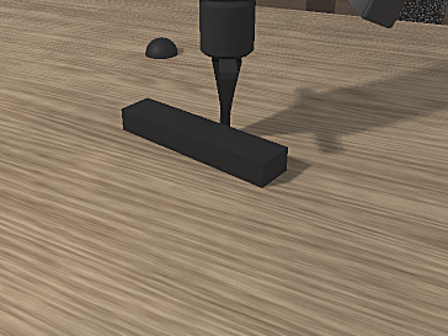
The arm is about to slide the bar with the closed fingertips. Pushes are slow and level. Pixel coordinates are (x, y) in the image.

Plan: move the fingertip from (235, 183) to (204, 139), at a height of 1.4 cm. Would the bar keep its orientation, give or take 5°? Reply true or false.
false
